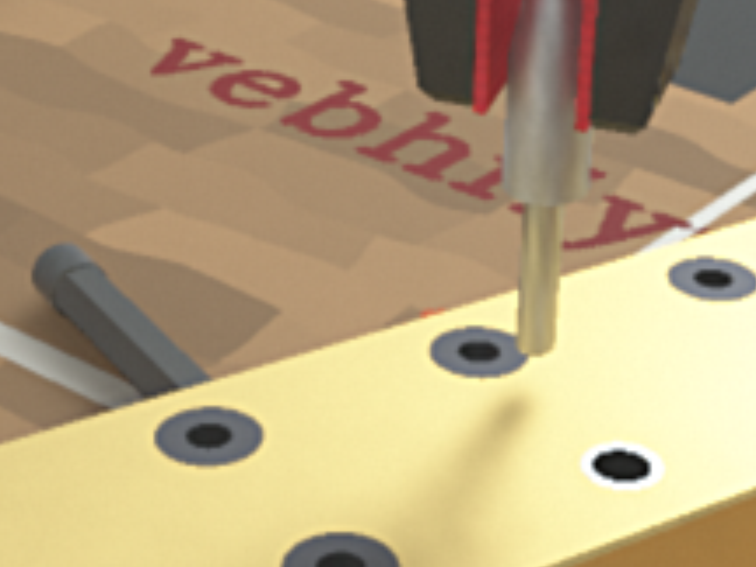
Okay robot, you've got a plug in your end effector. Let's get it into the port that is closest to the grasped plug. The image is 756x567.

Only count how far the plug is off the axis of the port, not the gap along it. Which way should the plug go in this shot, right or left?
It should go left.
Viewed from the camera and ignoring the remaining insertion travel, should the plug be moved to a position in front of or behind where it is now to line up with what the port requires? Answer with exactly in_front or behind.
behind
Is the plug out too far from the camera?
No
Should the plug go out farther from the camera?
Yes
